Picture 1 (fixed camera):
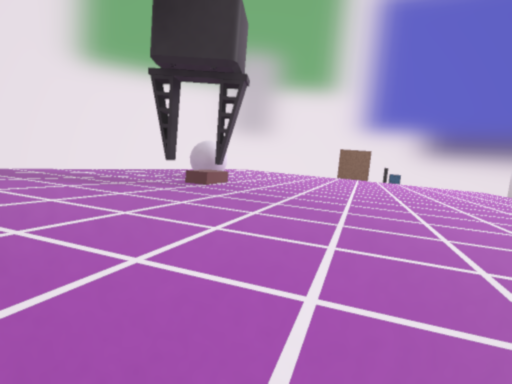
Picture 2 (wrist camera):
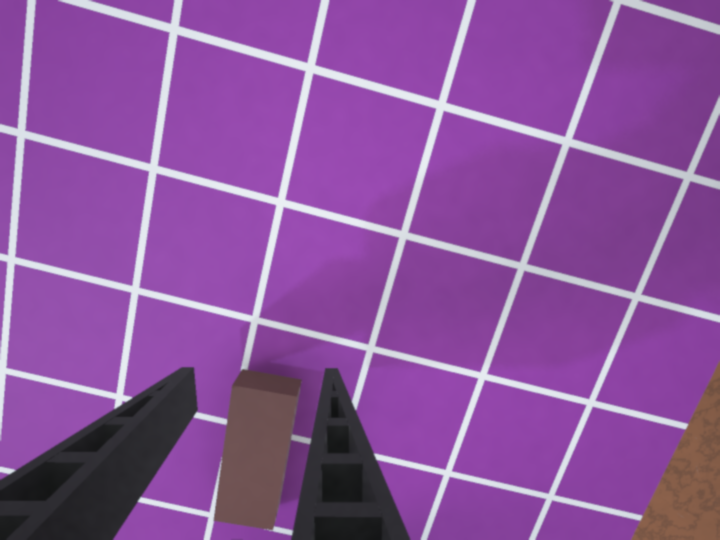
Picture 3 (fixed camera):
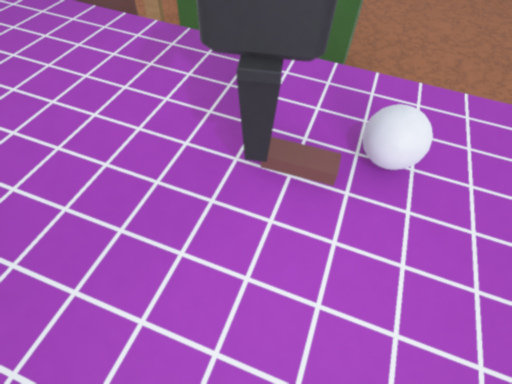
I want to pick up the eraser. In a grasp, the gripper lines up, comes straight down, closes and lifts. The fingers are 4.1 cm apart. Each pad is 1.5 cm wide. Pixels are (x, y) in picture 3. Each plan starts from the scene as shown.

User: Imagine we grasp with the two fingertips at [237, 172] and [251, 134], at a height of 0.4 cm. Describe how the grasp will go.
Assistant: The fingers miss it, and close on air.

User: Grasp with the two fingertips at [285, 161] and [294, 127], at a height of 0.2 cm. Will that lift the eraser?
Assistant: No.

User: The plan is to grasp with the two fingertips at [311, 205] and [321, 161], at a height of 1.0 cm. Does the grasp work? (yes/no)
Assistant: no
